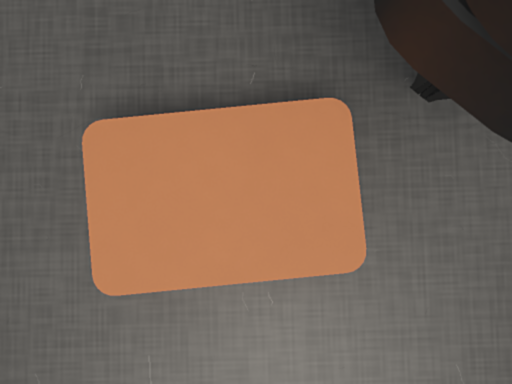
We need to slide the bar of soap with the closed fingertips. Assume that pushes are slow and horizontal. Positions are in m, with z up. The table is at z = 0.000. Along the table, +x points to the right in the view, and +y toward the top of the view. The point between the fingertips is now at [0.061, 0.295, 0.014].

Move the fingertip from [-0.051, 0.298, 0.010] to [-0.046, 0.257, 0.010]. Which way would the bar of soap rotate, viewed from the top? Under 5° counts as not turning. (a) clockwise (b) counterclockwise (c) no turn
b
